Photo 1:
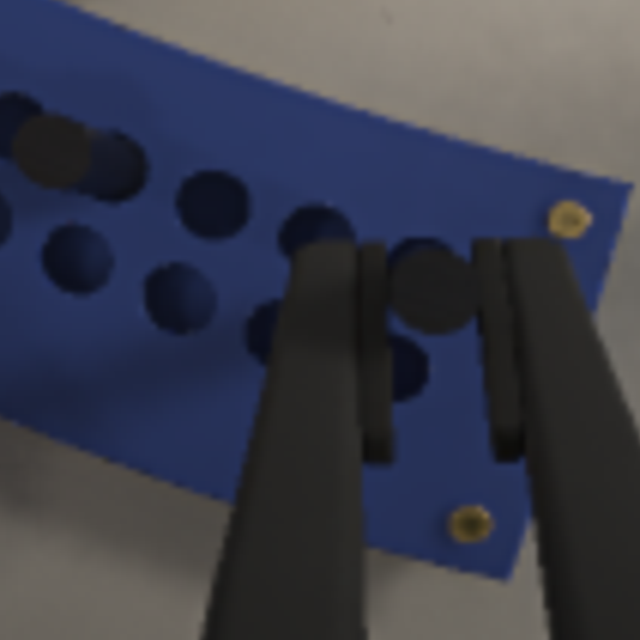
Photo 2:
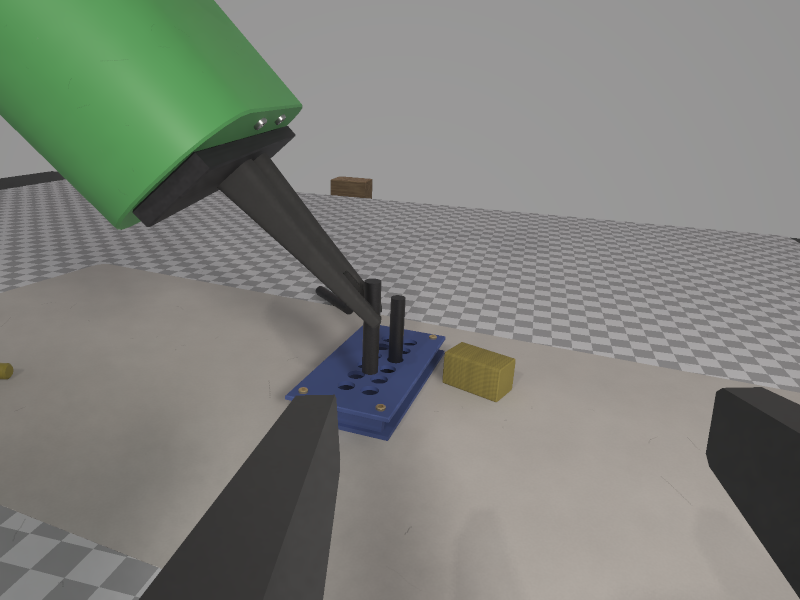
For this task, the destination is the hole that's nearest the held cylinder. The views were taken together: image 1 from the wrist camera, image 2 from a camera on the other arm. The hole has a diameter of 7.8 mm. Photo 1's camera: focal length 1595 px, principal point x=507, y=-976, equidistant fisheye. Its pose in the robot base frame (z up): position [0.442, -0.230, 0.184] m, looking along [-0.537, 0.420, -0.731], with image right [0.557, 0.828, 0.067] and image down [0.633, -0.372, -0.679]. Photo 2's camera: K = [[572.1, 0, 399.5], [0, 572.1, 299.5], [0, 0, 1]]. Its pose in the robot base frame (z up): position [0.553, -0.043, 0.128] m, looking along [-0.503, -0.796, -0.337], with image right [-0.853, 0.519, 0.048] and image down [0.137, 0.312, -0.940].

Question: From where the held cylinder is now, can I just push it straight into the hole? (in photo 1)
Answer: Yes. It's lined up and straight, so guide it straight in.
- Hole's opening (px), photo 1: x=422, y=272
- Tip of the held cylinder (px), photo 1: x=425, y=277
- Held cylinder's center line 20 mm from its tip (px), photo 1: x=429, y=283
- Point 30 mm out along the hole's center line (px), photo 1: x=429, y=281
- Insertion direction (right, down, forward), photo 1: [-0.07, 0.68, 0.73]
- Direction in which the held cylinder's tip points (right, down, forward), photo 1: [-0.07, 0.68, 0.73]
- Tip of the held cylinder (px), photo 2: x=369, y=371
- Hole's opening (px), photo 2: x=369, y=390
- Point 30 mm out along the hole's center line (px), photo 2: x=372, y=324
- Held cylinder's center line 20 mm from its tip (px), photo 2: x=371, y=326
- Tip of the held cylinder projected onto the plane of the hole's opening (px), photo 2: x=369, y=390
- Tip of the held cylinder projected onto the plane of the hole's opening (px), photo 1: x=423, y=274
